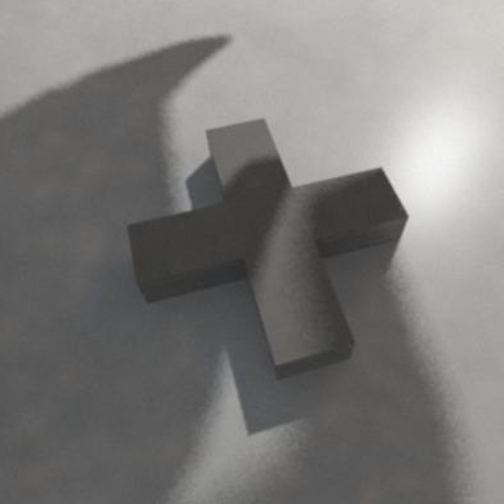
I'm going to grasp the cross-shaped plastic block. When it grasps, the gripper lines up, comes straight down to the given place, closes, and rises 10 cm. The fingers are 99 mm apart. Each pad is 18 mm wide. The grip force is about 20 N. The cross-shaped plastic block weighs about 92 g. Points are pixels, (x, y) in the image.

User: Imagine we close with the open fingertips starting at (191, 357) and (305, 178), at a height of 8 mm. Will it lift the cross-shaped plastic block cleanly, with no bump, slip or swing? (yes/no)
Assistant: yes
